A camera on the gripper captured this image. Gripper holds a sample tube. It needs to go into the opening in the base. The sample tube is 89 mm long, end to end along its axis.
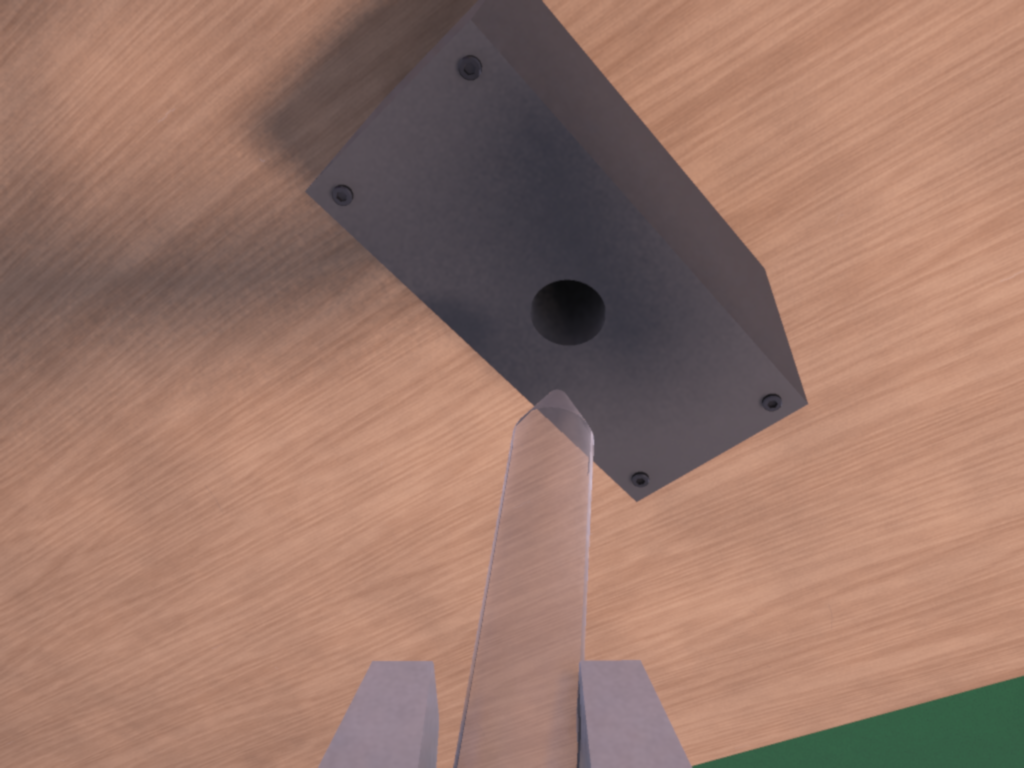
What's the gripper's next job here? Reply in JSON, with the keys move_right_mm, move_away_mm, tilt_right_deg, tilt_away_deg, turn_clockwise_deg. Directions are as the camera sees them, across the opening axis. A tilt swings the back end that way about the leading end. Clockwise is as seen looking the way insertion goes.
{"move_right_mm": 0.2, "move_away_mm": -0.4, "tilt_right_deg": 0, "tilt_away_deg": 0, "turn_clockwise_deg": 0}
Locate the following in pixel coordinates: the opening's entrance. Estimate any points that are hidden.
(567, 313)
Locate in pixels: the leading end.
(557, 397)
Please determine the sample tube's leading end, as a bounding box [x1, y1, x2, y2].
[548, 389, 567, 405]
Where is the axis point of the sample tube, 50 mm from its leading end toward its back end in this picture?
(532, 624)
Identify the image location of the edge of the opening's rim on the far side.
(564, 345)
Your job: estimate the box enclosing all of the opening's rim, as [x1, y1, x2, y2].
[530, 279, 605, 345]
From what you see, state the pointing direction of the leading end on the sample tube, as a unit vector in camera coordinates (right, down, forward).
[0.11, -0.57, 0.82]
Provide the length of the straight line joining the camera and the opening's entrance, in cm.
17.0 cm
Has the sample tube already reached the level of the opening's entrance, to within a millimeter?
No
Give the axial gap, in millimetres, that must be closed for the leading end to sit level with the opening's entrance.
29.6 mm
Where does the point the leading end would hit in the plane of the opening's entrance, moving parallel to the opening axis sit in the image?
(566, 314)
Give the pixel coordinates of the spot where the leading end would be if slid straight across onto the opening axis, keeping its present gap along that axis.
(558, 395)
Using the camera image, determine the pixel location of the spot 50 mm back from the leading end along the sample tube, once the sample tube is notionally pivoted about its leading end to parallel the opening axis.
(532, 624)
